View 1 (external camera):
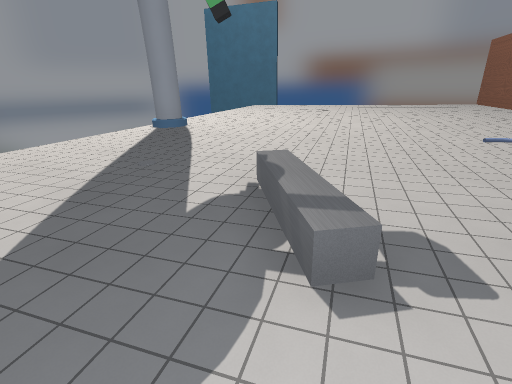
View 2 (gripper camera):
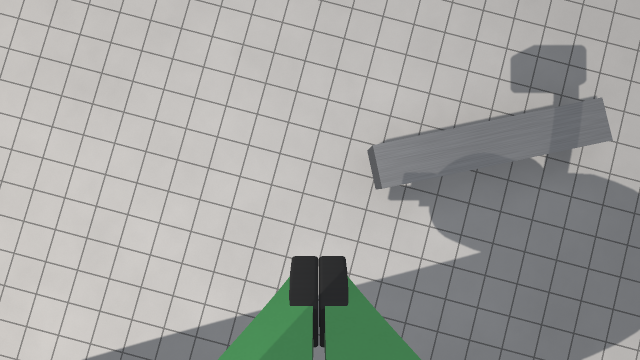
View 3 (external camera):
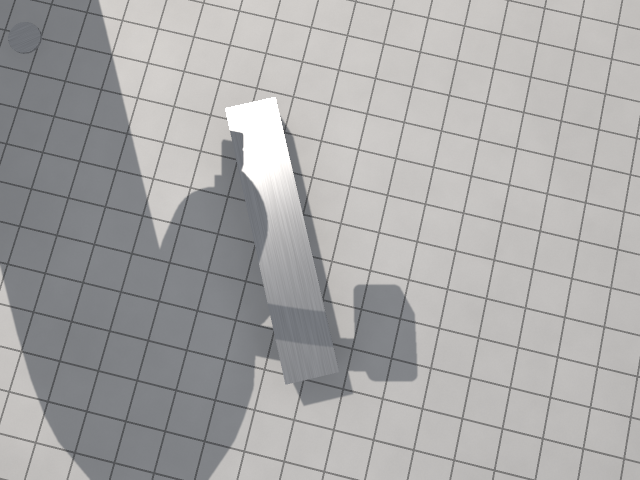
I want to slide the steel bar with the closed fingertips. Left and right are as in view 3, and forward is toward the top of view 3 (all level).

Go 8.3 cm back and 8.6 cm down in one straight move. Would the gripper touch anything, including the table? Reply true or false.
false
